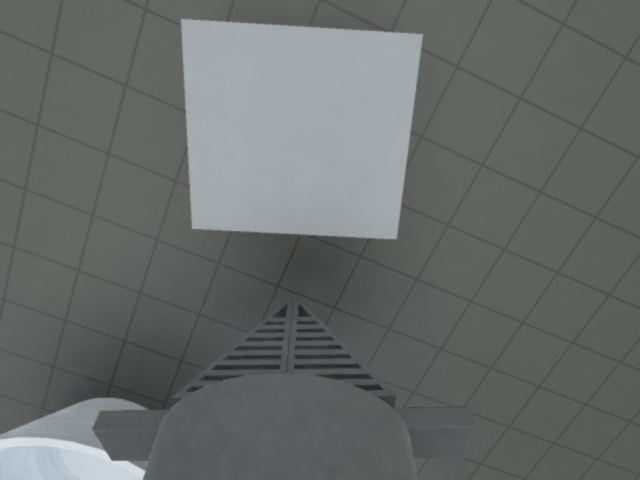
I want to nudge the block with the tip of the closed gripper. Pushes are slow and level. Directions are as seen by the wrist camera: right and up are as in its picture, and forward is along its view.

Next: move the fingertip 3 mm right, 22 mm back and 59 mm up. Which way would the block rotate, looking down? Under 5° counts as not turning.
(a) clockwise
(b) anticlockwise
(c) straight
c

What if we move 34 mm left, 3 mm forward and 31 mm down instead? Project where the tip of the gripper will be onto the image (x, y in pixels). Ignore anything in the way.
(202, 393)

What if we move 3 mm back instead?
(293, 312)

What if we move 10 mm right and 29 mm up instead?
(321, 230)

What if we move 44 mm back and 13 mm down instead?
(282, 390)
